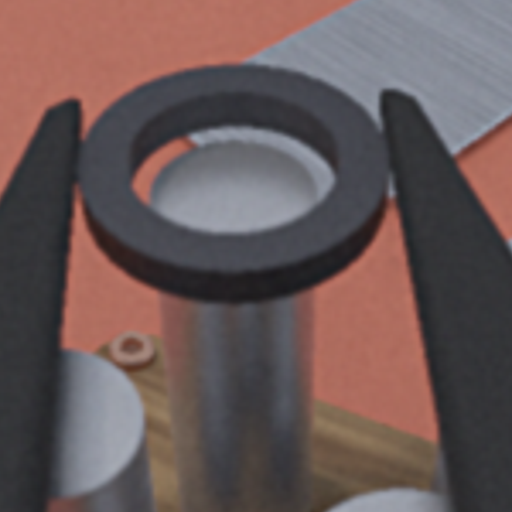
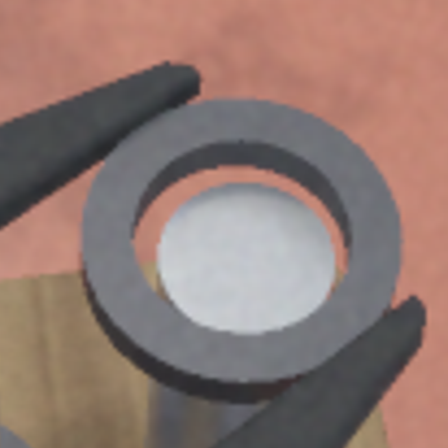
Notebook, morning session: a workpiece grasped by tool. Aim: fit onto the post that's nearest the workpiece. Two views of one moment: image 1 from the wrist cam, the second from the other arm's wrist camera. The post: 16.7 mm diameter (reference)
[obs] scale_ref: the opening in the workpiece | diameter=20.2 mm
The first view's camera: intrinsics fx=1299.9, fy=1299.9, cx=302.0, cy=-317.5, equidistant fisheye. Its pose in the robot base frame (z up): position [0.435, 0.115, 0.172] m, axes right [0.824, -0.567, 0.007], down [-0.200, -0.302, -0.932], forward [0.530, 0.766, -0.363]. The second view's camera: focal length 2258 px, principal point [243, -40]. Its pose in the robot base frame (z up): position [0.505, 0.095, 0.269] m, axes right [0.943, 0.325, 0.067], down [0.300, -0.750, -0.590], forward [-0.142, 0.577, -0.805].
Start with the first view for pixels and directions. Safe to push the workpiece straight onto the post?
Yes. It's lined up and straight, so slide it straight on.
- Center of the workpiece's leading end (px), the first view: [234, 194]
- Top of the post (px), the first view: [233, 195]
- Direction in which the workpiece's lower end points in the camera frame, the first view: [0.00, 0.93, 0.37]
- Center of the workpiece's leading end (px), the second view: [239, 259]
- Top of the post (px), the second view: [246, 258]
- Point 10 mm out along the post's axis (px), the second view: [254, 204]
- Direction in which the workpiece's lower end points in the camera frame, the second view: [-0.06, 0.59, 0.80]
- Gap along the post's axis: 1.2 mm
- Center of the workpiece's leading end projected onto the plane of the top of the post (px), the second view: [238, 265]
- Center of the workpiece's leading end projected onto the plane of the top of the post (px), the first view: [234, 203]
